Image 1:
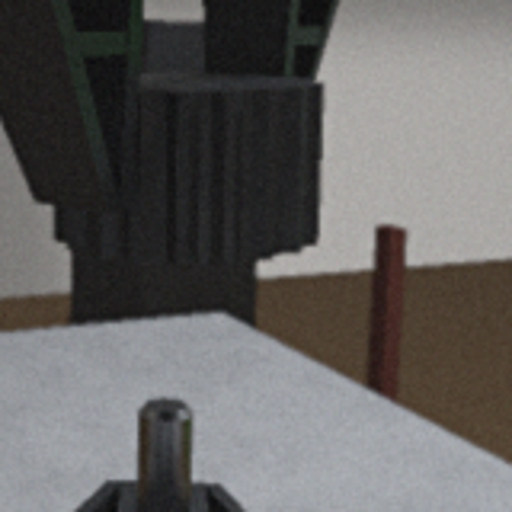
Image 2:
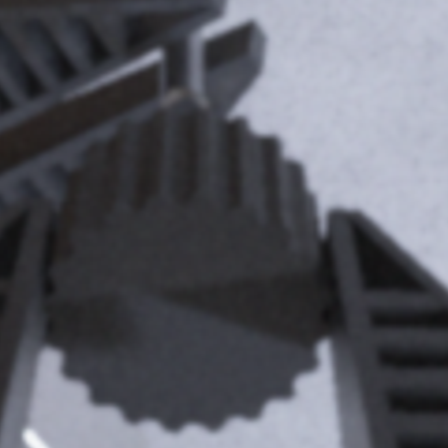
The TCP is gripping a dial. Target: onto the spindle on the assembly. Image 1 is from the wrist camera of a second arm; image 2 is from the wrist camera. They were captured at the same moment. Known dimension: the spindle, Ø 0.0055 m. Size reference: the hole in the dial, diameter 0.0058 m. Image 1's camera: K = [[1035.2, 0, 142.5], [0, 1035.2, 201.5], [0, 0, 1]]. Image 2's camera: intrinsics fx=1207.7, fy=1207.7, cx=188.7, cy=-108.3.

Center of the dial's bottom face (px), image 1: (185, 234)
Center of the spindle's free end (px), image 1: (166, 404)
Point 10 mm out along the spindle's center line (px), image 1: (168, 304)
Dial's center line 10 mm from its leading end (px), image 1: (186, 128)
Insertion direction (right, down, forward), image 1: [-0.02, 0.99, 0.15]
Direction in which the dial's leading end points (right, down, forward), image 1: [0.00, 0.98, 0.18]
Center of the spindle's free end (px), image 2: (185, 113)
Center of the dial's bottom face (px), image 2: (189, 219)
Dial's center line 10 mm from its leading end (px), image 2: (187, 286)
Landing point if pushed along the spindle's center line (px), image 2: (185, 126)
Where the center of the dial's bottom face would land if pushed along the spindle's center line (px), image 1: (180, 407)

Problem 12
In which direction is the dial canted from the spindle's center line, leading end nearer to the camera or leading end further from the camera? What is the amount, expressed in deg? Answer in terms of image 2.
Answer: 0.0 degrees

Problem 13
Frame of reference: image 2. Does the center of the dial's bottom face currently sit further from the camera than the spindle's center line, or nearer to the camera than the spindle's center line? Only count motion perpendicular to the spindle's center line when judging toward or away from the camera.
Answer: Further

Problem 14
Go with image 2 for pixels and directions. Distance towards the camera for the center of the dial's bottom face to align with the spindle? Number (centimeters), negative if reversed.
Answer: 0.16

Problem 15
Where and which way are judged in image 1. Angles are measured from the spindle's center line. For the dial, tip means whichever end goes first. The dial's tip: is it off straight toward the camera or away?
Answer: Away, by 1.9°.

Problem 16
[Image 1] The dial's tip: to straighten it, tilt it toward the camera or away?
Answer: Toward, by 1.9°.
